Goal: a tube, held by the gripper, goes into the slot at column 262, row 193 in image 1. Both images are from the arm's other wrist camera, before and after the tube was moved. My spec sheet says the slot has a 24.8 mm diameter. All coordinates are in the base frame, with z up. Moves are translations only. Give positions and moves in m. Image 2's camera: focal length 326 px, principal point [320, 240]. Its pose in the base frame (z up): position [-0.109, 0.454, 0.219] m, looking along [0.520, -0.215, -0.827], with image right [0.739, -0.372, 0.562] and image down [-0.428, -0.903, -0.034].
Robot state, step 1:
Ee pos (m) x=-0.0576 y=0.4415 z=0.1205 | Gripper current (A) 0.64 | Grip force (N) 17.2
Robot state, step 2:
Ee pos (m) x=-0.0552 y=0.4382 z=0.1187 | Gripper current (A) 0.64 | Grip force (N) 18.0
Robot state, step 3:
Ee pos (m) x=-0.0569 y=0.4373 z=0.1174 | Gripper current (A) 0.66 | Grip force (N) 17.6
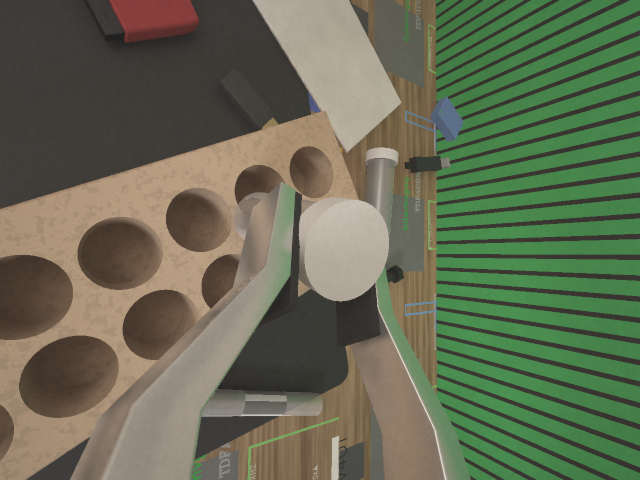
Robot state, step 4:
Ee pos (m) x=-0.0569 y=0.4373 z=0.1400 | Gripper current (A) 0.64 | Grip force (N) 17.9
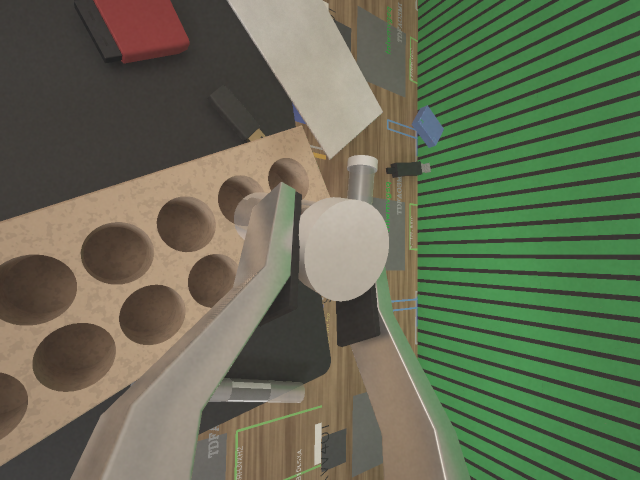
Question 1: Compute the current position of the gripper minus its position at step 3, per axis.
x=0.0000 y=0.0000 z=0.0226

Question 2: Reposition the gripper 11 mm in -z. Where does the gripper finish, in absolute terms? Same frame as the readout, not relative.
x=-0.0569 y=0.4373 z=0.1290
